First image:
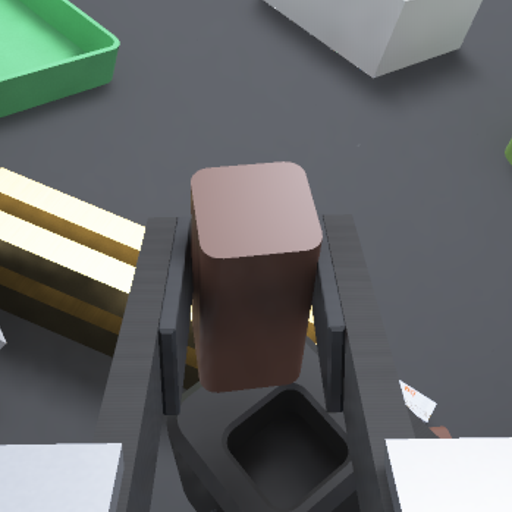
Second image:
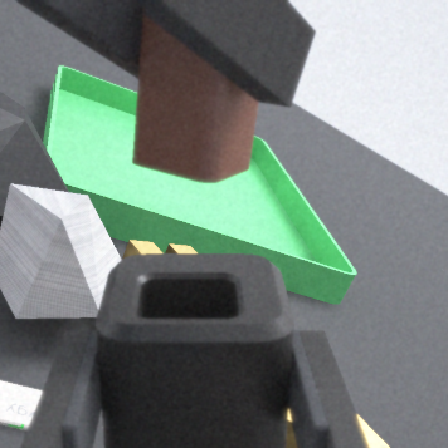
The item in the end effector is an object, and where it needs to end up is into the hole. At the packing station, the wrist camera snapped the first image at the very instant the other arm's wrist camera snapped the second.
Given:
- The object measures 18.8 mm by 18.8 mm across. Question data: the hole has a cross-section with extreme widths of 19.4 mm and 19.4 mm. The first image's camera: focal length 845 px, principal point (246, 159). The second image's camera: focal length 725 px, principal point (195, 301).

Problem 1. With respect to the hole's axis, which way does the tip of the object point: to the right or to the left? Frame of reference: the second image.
left
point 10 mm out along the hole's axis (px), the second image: (188, 246)
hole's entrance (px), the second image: (188, 294)
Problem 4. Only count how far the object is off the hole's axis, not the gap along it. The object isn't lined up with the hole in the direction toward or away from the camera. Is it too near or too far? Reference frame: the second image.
Too far
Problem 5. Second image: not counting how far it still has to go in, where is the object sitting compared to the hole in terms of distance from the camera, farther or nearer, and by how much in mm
farther, 13.0 mm
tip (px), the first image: (245, 344)
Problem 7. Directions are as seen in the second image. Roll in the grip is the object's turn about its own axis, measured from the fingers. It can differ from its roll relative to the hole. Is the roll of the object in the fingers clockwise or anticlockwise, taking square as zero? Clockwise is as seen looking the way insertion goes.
anticlockwise
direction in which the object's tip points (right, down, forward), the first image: [-0.04, 0.70, 0.71]
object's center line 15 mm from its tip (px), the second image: (200, 88)
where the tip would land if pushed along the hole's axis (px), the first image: (249, 394)
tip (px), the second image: (191, 165)
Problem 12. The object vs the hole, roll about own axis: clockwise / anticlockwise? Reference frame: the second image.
clockwise
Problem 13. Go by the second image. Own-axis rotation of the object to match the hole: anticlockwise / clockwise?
anticlockwise
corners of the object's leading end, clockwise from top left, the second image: (125, 162), (175, 148), (254, 167), (210, 185)
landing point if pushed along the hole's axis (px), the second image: (191, 267)
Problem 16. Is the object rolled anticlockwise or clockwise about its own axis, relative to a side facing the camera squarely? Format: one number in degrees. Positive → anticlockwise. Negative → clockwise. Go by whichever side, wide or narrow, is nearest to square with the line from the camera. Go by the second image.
-28
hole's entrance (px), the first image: (287, 444)
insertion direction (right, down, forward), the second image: [0.00, 0.90, 0.44]
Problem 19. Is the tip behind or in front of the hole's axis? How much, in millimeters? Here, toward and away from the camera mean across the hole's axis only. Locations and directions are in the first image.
behind, 10.8 mm
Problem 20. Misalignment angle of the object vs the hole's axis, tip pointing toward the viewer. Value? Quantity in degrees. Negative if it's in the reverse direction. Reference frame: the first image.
5
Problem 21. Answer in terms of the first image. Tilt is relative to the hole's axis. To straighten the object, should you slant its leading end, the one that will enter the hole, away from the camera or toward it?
away
